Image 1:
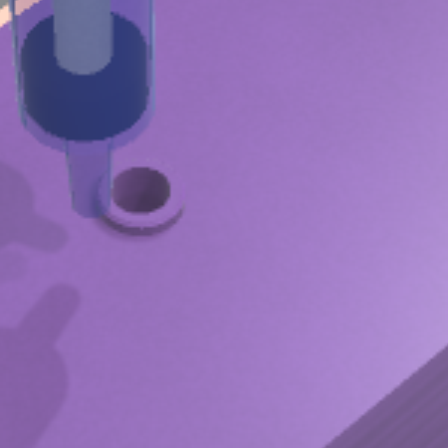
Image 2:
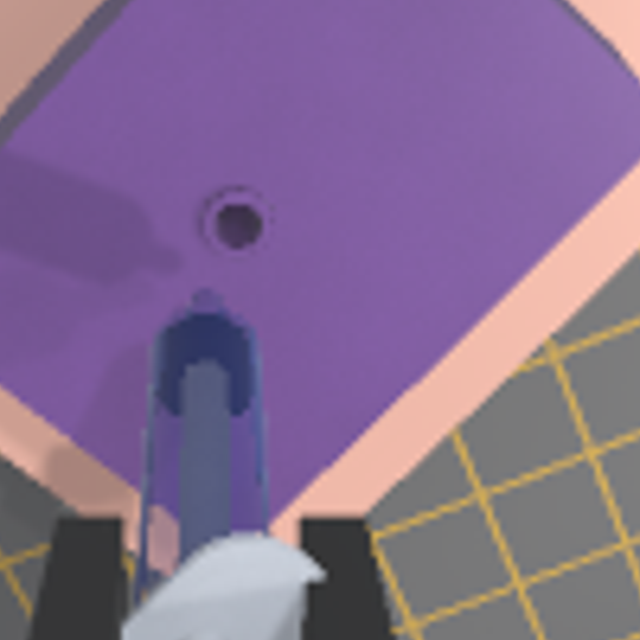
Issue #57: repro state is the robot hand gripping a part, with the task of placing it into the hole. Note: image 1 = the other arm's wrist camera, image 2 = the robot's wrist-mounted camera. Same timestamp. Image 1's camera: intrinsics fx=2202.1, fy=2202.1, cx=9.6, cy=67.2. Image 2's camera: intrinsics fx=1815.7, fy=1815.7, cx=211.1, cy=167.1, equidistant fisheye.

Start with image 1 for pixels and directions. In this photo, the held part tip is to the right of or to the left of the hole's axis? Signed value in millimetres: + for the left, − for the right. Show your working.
Tip at [91, 203], hole at [140, 190]
Gap along the axis ≈ 7.2 mm
Pushed straight in, it lands at [93, 245]
Its miss has a component of 48.8 px to the left
Scale that way ≈ 9.21 px/mm
Offset = 48.8 / 9.21 = 5.3 mm
=> 5.3
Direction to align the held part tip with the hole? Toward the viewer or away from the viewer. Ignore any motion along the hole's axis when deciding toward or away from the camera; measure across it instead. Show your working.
Image 1: tip at [91, 203], hole at [140, 190]
Image 2: tip at [206, 302], hole at [237, 226]
Let g be the gap along the axis, d the offset away from image 1's camera, and s the offset to the right in image 1
s ≈ -5.3 mm
In image 1 it looks -1.3 mm out along the axis: 0.63 g + 0.77 d + 0.01 s = -1.3
In image 2 it looks 10.0 mm out along the axis: 0.37 g - 0.92 d - 0.09 s = 10.0
Solving: g = 7.2 mm, d = -7.5 mm
=> Away
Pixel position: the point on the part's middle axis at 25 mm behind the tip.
[83, 40]
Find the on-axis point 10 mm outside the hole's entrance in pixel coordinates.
[139, 130]
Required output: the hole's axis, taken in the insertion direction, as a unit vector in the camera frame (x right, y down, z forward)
[0.06, 0.68, 0.73]
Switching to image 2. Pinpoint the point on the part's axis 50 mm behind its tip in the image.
[204, 491]
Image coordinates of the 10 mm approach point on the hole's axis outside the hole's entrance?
[238, 254]
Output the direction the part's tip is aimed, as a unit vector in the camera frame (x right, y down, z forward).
[0.00, -0.34, 0.94]
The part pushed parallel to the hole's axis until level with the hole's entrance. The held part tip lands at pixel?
[206, 280]
